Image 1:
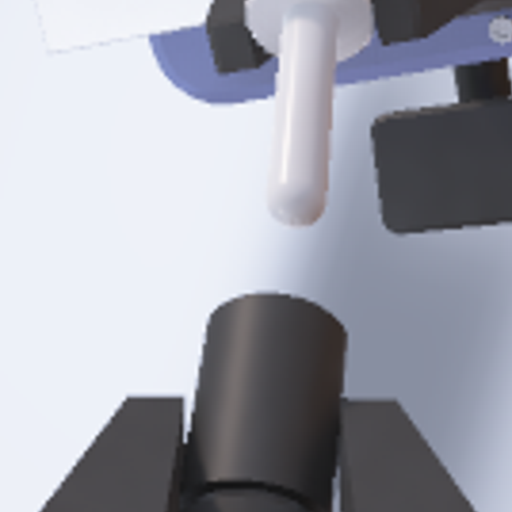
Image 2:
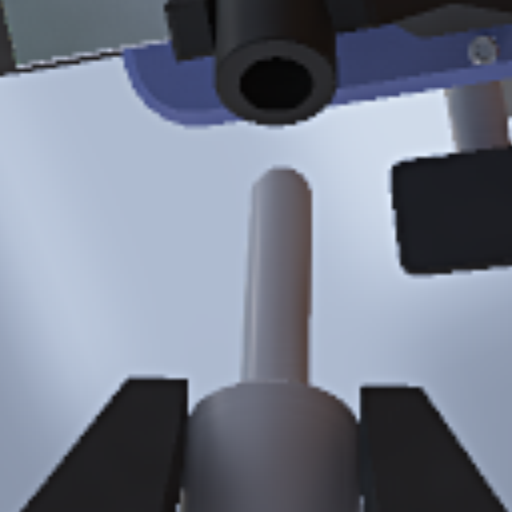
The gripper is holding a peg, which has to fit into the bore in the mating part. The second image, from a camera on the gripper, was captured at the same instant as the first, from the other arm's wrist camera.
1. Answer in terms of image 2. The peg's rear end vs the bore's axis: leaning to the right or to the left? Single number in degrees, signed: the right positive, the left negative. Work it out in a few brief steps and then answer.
Tip at (281, 175)
30 mm back along its center line: (274, 398)
If it were straight, that would be at (286, 398)
The difference has a component of 11.8 px to the left
At about 10.04 px/mm, that's 11.8 / 10.04 = 1.2 mm
Its rear end leans asin(1.2 / 30) = 2° that way, so its tip points to the right
Final answer: -2
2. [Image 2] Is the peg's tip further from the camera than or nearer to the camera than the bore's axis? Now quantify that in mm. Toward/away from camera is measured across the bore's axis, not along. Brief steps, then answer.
Image 2: tip at (281, 175), bore at (276, 84)
Image 1: tip at (294, 222), bore at (277, 331)
Let g be the gap along the axis, d the offset away from image 2's camera, and s the offset to the right in image 2
s ≈ 0.5 mm
In image 2 it looks 10.3 mm out along the axis: 0.69 g + 0.72 d = 10.3
In image 1 it looks 12.4 mm out along the axis: 0.84 g + 0.51 d + 0.19 s = 12.4
Solving: g = 14.3 mm, d = 0.6 mm
Final answer: 0.6 mm further
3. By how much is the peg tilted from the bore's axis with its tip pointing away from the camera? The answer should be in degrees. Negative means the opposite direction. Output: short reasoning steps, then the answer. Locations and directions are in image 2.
Tip at (281, 175)
30 mm back along its center line: (274, 398)
If it were straight, that would be at (286, 398)
The difference has a component of 0.0 px further from the camera
At about 5.72 px/mm, that's 0.0 / 5.72 = 0.0 mm
Its rear end leans asin(0.0 / 30) = 0° that way
Final answer: 0
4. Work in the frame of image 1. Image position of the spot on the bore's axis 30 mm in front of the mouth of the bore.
(304, 123)
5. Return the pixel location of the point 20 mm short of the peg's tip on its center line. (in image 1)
(304, 94)
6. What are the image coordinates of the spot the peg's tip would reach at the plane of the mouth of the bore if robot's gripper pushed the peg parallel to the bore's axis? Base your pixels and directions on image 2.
(280, 87)
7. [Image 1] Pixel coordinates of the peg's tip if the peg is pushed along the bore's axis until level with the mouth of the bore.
(280, 328)
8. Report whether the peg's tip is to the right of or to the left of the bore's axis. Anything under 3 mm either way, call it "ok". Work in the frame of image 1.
ok
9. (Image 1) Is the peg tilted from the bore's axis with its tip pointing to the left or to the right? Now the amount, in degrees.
2° right
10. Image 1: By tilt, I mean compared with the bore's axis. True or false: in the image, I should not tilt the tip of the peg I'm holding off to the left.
False
